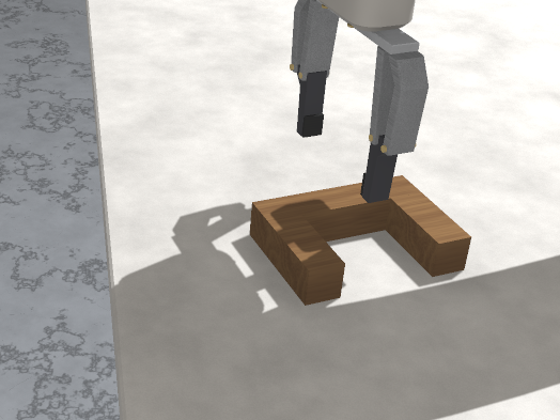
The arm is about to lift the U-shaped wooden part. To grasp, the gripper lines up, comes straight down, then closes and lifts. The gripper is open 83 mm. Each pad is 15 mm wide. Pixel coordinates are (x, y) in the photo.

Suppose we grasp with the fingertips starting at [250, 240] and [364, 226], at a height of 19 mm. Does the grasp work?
Yes.
